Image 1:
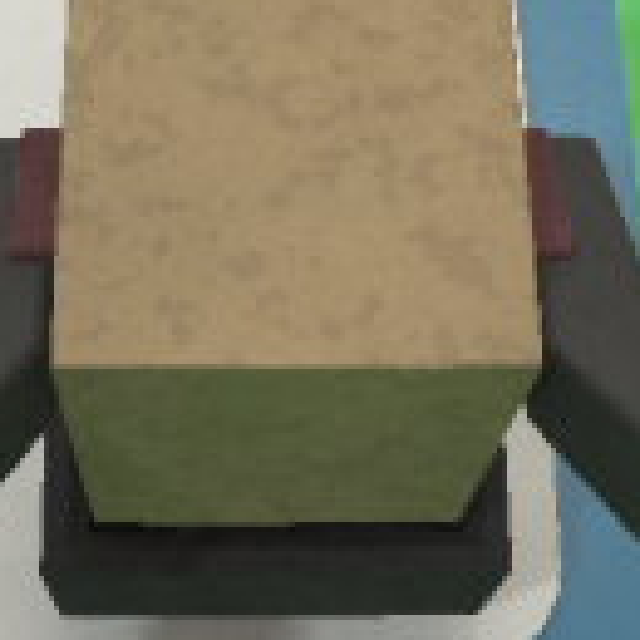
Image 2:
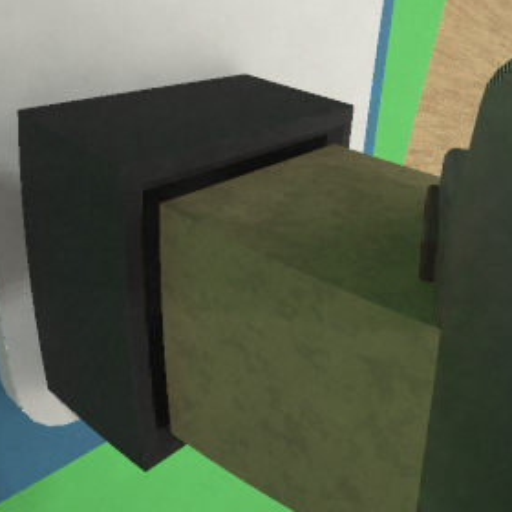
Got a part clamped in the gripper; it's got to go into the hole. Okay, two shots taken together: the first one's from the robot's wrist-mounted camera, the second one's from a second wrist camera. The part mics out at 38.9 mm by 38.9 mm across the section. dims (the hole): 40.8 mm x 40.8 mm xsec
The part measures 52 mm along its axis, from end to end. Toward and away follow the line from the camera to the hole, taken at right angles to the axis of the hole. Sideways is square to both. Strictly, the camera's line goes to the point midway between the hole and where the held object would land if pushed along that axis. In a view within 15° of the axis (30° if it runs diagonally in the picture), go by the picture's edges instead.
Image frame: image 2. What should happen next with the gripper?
It's lined up and straight, so push it straight in.
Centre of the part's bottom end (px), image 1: (274, 353)
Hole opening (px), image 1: (274, 351)
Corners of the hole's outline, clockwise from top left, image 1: (96, 184), (447, 184), (466, 527), (86, 529)
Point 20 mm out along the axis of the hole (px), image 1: (281, 286)
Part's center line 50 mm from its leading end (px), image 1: (293, 156)
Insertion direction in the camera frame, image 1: [0.00, 0.46, 0.89]
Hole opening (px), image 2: (252, 282)
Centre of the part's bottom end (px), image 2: (252, 283)
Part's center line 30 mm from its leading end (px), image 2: (421, 359)
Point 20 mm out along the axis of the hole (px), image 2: (359, 332)
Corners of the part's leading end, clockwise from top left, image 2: (158, 202), (333, 143), (315, 332), (169, 432)
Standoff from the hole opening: 0 mm
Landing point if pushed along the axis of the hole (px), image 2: (251, 282)
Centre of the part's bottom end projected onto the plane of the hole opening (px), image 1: (274, 353)
